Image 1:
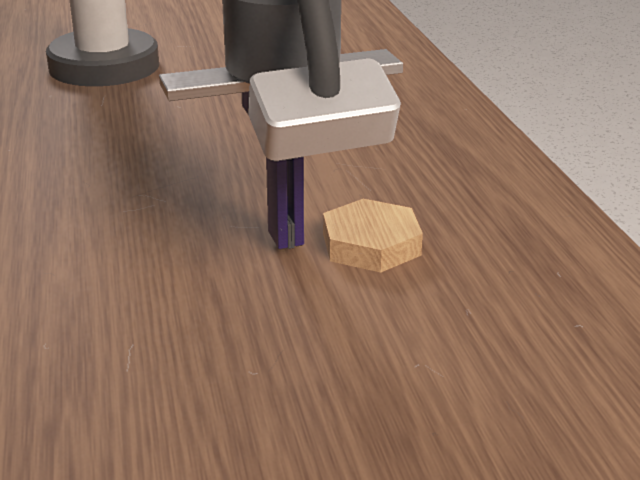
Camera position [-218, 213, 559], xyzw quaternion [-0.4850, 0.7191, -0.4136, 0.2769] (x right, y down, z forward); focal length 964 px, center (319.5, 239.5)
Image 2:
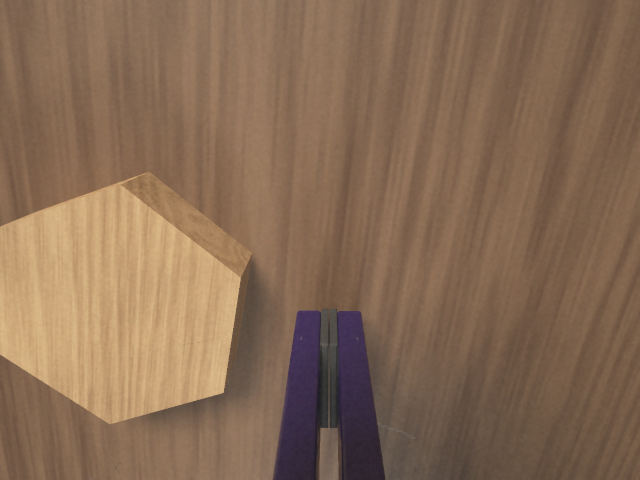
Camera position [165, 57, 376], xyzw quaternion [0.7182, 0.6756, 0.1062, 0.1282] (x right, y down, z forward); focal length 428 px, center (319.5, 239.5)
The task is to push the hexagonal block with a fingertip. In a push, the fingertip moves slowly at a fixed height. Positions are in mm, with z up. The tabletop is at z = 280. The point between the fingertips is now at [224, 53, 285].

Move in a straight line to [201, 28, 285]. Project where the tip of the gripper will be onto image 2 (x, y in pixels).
[216, 266]

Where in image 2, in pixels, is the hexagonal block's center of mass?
[128, 301]

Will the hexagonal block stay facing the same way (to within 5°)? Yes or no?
No

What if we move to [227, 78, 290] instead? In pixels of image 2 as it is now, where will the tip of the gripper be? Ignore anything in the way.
[433, 367]

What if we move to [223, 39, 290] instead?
[267, 359]
